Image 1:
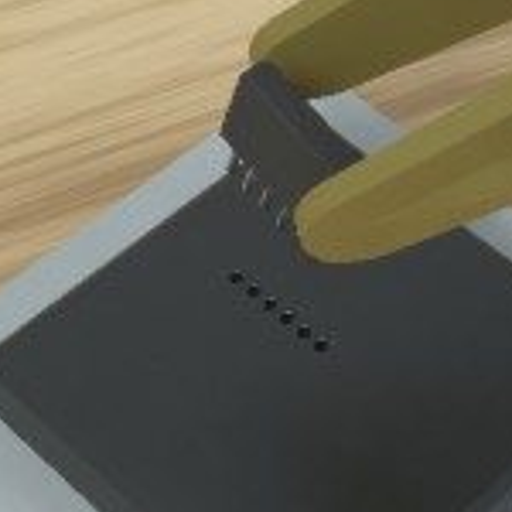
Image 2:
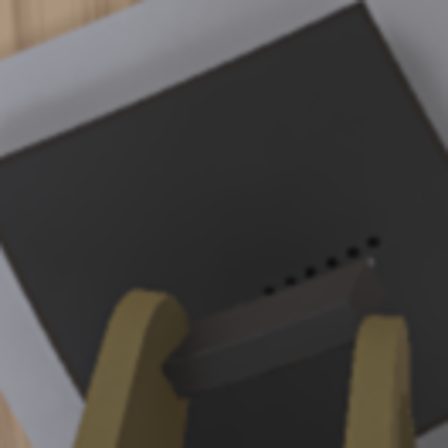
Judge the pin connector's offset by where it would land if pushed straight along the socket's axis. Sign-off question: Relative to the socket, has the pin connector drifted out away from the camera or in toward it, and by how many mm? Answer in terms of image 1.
In toward the camera, 3.9 mm

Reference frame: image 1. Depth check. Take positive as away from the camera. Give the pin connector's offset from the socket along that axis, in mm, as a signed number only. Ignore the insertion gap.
-3.9

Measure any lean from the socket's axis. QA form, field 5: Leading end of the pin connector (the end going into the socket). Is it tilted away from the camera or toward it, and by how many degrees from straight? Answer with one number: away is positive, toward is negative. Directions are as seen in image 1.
10.2°

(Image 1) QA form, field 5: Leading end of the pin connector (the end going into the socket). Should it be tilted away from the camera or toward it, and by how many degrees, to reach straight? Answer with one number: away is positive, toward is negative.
-10.2°

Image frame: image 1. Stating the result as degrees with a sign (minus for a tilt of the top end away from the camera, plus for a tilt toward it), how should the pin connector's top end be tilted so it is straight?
-10.2°

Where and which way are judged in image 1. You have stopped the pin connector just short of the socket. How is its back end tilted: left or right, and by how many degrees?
Right, 13.0°

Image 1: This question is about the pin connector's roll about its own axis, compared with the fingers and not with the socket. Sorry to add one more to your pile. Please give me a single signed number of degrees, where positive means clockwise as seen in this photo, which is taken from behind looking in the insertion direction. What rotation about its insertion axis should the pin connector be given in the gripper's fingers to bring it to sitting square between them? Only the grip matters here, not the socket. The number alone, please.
27.1

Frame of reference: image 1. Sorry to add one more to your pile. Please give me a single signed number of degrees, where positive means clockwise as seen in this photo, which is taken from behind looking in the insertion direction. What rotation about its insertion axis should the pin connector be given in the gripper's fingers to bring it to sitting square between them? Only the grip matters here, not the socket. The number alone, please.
27.1

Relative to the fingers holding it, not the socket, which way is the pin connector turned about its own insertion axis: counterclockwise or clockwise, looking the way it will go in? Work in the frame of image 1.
Counterclockwise
